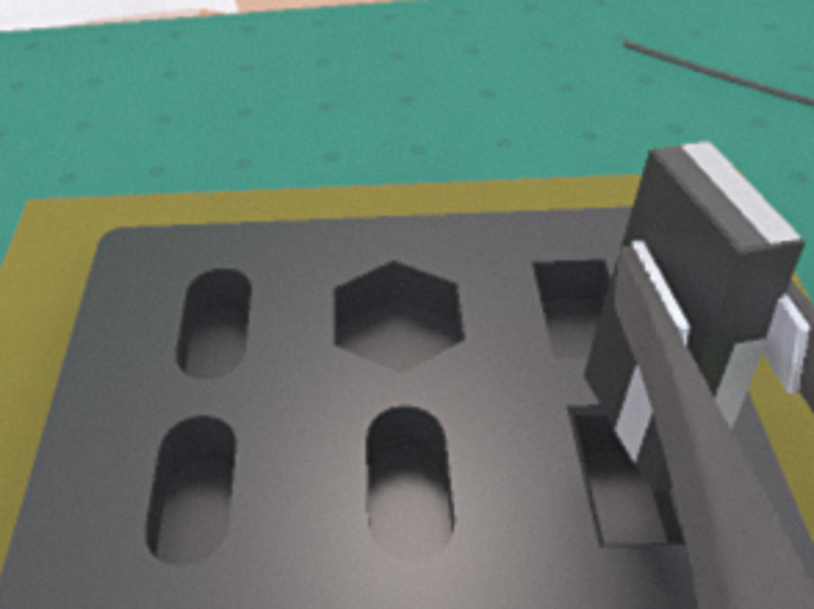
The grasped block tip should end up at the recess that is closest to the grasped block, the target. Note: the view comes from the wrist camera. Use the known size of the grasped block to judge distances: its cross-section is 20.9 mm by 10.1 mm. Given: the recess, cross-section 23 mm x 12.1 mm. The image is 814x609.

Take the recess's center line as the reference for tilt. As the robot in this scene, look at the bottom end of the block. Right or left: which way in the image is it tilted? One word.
left
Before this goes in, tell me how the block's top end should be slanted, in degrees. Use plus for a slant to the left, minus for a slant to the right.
+8°
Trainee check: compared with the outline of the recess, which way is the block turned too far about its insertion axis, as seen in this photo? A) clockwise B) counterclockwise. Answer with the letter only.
B
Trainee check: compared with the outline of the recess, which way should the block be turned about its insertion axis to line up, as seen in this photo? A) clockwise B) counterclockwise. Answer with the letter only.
A
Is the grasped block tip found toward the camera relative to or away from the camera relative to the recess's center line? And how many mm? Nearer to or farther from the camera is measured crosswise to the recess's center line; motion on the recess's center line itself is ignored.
Toward, 1 mm
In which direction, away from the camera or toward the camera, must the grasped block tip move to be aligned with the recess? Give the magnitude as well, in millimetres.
Away, 1 mm
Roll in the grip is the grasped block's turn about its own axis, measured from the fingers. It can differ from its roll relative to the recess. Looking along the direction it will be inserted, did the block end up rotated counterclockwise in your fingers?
Yes
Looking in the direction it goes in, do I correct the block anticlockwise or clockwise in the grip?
clockwise
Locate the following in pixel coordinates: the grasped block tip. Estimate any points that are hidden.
(643, 427)
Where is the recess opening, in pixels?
(626, 470)
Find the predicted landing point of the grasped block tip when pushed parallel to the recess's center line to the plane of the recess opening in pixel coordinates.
(637, 477)
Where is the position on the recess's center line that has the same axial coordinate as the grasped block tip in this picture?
(632, 419)
